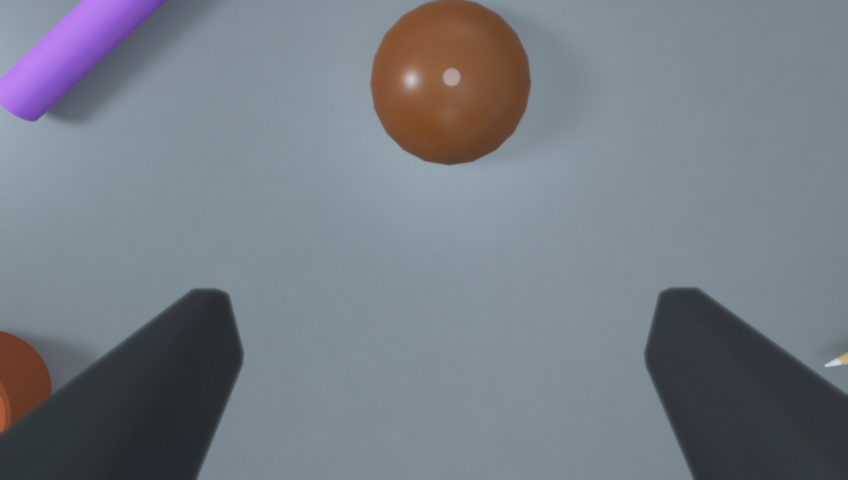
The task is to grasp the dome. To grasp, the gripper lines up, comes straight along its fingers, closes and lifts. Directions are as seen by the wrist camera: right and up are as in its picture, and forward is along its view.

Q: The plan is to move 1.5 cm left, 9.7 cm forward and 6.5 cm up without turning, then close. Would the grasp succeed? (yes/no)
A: no

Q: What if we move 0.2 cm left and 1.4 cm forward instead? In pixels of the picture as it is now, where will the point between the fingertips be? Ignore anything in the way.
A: [429, 312]
